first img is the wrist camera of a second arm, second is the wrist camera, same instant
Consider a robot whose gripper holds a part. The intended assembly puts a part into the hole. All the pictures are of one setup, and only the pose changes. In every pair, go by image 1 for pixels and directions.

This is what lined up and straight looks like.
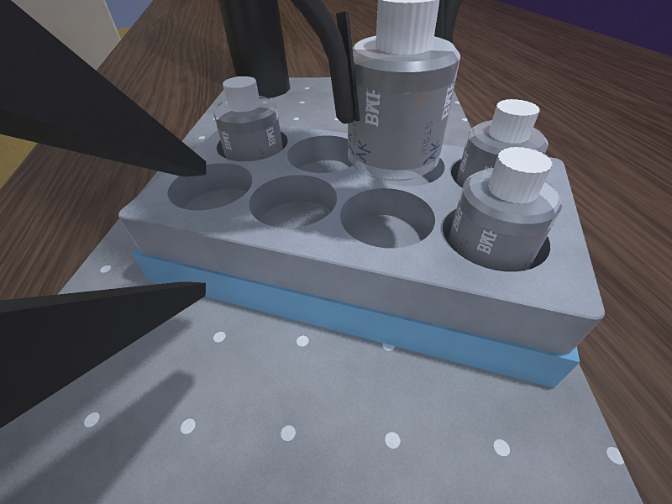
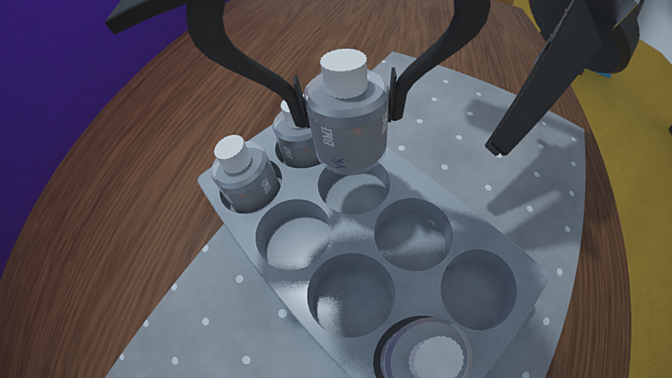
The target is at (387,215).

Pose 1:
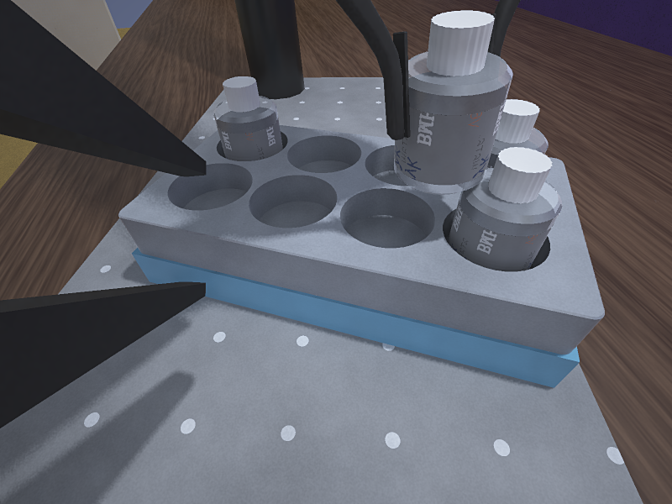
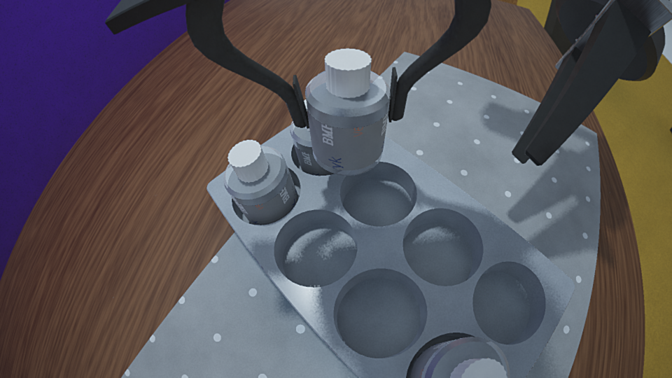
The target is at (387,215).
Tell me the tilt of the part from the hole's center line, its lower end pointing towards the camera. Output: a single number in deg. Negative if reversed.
-3.2

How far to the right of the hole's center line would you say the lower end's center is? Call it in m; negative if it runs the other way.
0.017

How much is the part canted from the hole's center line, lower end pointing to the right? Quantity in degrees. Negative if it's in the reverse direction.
2.4
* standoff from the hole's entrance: 0.022 m

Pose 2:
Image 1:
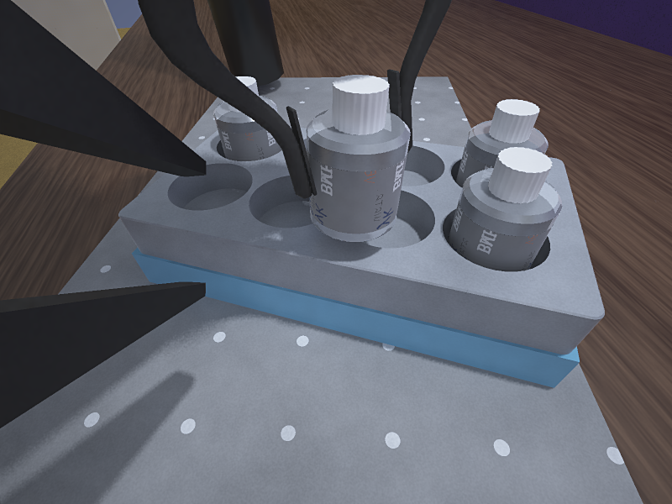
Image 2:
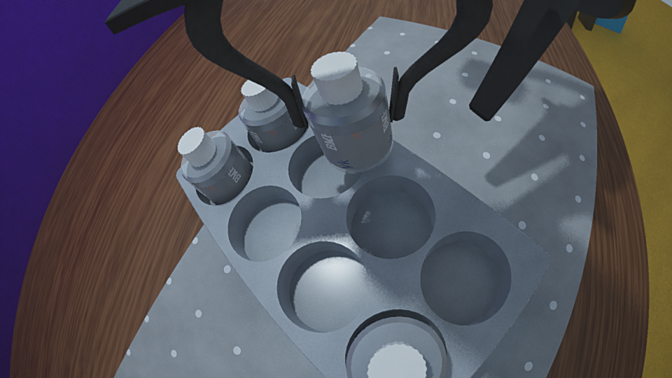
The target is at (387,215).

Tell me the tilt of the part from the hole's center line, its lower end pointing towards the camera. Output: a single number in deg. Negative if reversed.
1.5

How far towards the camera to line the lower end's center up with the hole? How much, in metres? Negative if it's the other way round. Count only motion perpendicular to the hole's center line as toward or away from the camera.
-0.012

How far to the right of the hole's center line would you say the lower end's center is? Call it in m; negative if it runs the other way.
-0.014

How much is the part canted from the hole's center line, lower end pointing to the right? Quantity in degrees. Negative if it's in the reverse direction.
-2.2
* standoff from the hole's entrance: 0.008 m

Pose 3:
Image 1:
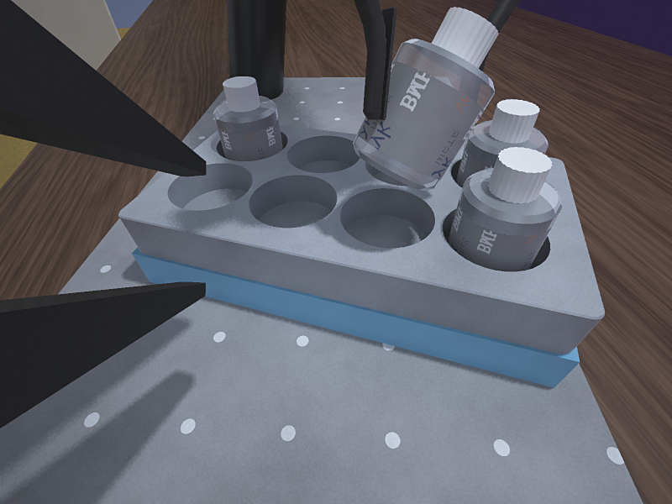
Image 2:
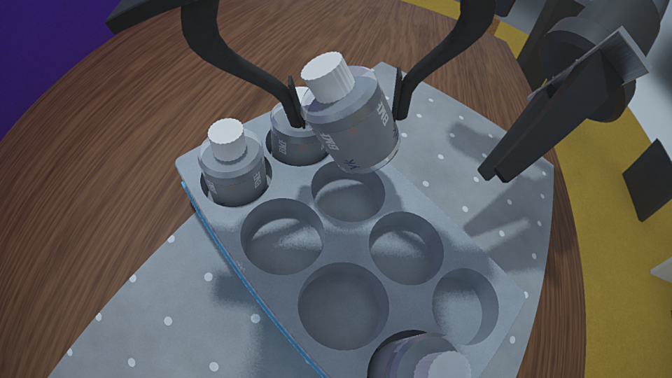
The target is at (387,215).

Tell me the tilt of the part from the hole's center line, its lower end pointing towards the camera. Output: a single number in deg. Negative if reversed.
22.6

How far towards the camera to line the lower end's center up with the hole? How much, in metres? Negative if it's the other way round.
-0.008

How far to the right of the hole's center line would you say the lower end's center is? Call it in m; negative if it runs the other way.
0.000

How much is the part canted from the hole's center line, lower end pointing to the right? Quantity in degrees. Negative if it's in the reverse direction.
-23.9
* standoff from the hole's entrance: 0.027 m

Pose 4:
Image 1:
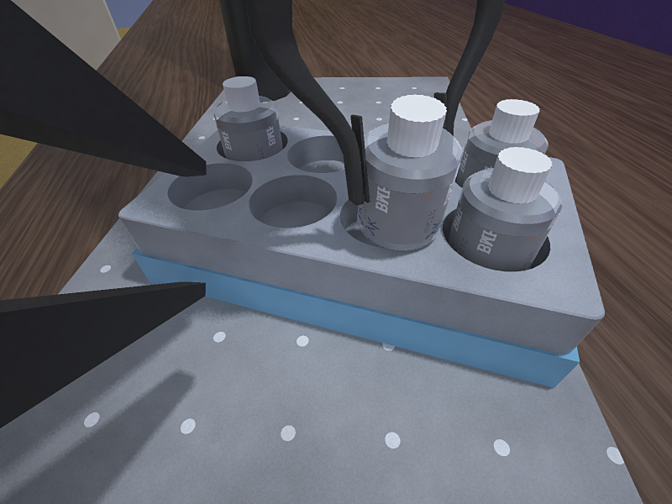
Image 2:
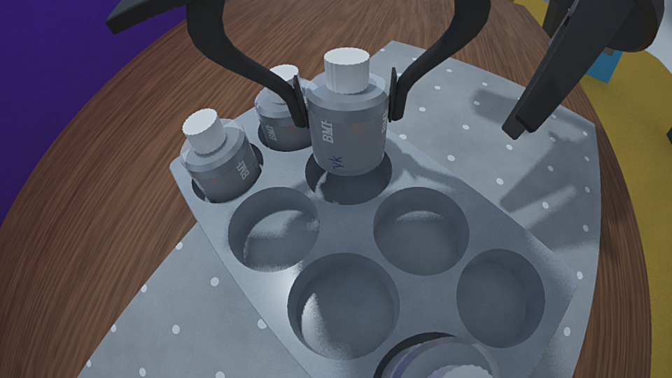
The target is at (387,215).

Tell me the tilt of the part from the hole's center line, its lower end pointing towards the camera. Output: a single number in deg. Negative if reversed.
-4.9

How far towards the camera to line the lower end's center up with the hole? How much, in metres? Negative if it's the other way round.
-0.006

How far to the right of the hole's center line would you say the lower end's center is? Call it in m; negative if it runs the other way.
0.005

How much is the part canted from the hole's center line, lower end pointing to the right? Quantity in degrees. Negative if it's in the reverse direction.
-2.0
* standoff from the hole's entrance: 0.002 m

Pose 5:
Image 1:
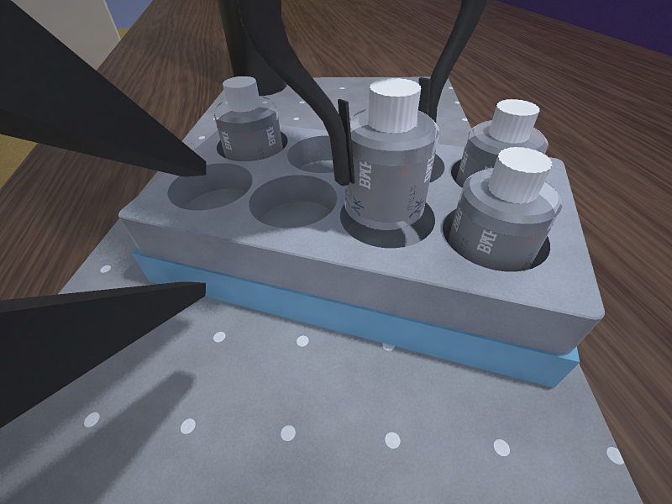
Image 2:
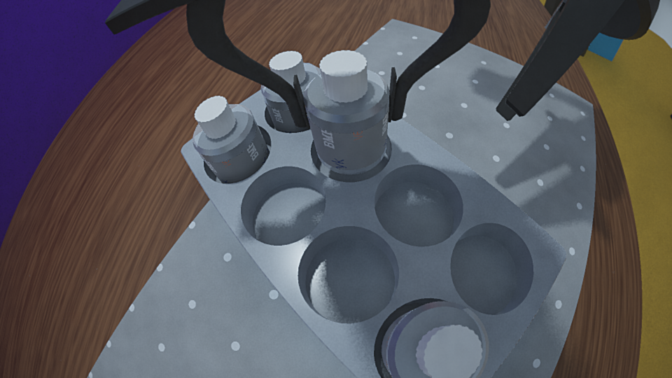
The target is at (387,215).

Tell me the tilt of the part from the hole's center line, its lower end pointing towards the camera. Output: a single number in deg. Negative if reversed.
0.2

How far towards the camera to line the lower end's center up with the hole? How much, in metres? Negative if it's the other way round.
0.002

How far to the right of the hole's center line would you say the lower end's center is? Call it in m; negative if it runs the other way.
-0.002

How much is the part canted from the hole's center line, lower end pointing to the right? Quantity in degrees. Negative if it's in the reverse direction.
-0.3
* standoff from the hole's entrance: 0.003 m
